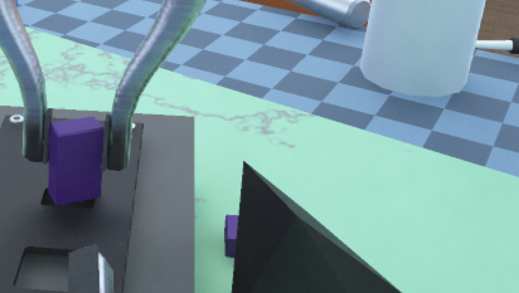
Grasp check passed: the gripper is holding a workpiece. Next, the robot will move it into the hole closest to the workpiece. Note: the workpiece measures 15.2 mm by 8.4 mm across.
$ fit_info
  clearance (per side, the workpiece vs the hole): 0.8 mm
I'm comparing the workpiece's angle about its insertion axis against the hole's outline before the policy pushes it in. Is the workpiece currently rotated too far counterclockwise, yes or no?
Yes.

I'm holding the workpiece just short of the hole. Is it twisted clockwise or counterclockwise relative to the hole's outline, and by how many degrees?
Counterclockwise, 29 degrees.

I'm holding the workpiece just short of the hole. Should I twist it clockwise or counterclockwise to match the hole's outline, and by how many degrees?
Clockwise, 29 degrees.

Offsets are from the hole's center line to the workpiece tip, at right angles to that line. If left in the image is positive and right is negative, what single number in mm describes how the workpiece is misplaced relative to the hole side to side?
-1.8 mm

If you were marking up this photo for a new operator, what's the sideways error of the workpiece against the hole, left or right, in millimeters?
Right, 1.8 mm

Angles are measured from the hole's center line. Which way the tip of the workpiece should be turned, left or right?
It should be turned to the right.

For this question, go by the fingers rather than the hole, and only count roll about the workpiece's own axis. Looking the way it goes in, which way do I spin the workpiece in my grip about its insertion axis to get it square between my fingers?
Clockwise

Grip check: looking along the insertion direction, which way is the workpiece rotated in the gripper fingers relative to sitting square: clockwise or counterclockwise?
Counterclockwise
